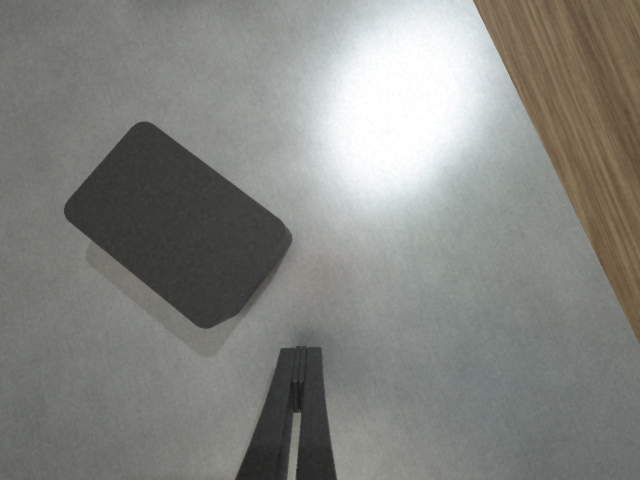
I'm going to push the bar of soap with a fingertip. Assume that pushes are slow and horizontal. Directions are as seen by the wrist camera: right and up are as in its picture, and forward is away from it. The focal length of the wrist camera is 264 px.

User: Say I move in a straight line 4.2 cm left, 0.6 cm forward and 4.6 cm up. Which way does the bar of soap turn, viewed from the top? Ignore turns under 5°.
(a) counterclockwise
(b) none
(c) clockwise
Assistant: b

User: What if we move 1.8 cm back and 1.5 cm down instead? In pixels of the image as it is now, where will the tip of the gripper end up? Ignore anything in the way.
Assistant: (298, 425)

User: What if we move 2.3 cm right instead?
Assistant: (356, 360)
